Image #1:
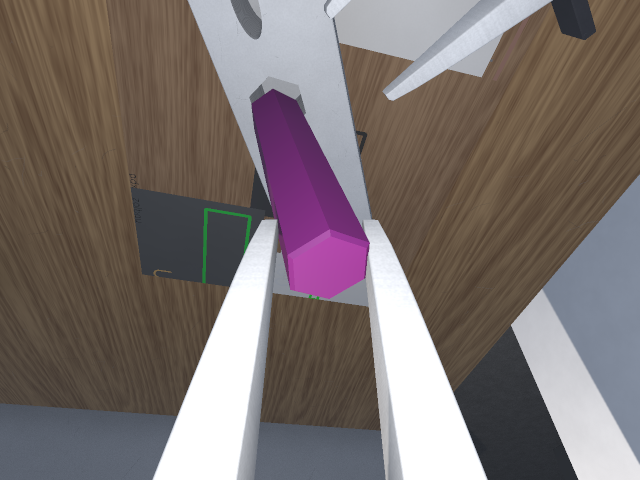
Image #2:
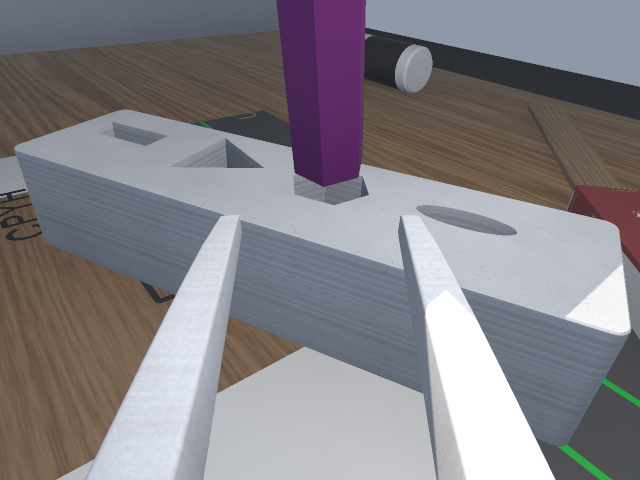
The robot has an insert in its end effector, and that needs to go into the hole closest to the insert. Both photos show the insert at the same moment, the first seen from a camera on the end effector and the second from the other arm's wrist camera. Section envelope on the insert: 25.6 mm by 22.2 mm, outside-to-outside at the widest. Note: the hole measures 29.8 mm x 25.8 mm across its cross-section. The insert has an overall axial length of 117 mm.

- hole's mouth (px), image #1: [277, 105]
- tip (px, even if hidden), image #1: [274, 113]
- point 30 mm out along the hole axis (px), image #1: [272, 132]
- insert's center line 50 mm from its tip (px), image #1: [290, 158]
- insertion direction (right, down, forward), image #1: [0.00, -0.67, 0.74]
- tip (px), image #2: [329, 166]
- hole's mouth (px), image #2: [330, 185]
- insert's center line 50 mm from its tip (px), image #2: [323, 19]
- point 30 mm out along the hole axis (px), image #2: [335, 100]
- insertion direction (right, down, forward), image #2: [-0.04, 0.84, 0.55]
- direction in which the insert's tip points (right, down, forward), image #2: [0.05, 0.70, 0.71]
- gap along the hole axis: 6.1 mm
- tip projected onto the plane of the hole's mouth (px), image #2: [328, 182]
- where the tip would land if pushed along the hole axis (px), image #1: [275, 108]
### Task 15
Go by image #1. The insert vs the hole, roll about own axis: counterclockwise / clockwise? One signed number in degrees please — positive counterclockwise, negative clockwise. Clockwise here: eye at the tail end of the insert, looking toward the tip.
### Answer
-13
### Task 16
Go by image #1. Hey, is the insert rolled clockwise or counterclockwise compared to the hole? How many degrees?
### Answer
clockwise, 13°
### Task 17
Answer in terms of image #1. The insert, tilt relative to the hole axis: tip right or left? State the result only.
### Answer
left
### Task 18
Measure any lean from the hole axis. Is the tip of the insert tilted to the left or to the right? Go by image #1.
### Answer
The tip is tilted to the left.
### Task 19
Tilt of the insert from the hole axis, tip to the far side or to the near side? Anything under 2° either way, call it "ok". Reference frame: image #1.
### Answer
far side
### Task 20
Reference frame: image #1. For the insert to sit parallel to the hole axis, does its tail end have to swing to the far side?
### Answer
yes
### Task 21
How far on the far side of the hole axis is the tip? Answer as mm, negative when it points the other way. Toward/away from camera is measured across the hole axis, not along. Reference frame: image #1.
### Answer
2.2
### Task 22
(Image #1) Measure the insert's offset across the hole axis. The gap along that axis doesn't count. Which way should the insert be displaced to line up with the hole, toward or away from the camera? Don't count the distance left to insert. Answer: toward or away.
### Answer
toward
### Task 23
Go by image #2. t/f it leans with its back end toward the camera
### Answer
true
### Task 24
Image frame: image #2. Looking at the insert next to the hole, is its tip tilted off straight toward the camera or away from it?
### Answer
Its tip is tilted off away from the camera.
